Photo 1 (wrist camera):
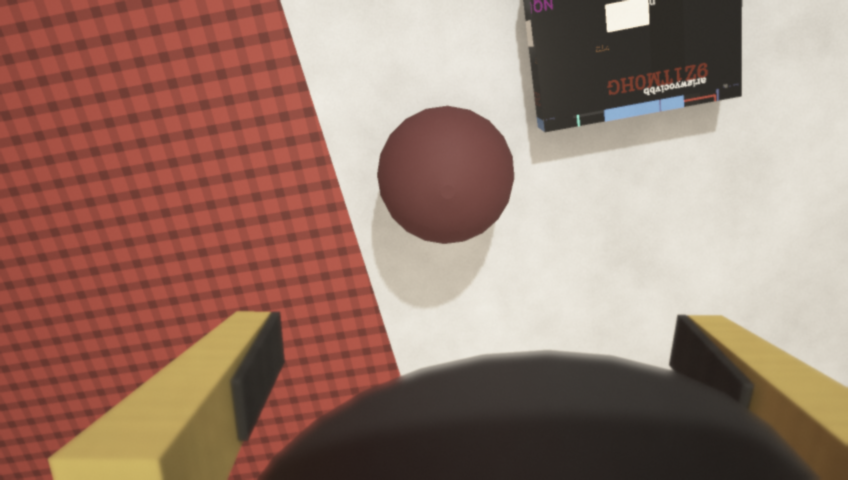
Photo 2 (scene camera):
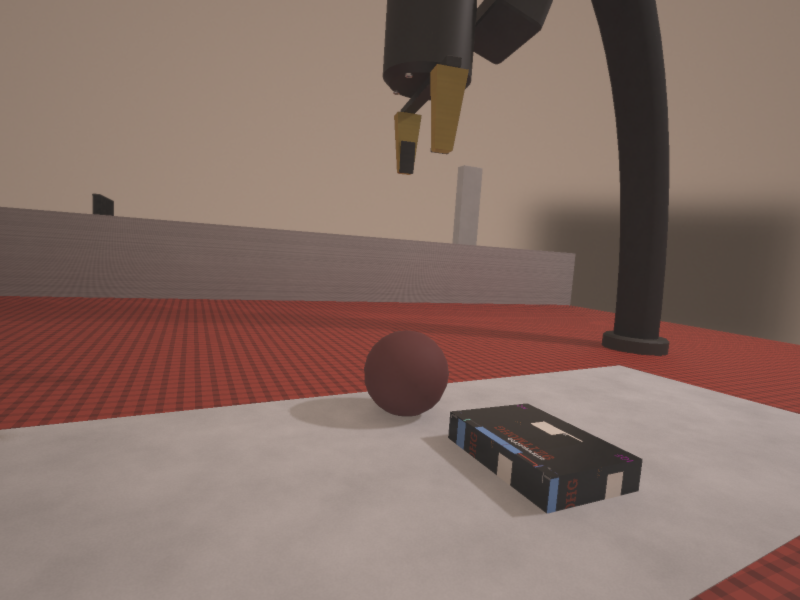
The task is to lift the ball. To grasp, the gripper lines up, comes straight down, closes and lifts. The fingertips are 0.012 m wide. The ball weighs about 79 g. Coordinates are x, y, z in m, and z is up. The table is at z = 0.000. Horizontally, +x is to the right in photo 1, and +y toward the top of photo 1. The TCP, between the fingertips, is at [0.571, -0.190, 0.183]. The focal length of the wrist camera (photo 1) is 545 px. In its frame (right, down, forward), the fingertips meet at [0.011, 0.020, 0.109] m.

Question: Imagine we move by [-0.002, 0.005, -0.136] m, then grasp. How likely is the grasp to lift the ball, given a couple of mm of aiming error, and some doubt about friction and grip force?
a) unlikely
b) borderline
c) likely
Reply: b

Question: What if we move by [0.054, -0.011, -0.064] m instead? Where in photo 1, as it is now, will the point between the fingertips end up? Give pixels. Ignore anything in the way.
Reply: [629, 270]

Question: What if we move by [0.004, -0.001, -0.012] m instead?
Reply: [489, 315]

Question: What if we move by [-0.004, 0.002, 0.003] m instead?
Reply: [458, 336]

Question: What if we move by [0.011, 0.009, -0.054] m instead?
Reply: [499, 219]

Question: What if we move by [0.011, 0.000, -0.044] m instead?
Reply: [503, 259]
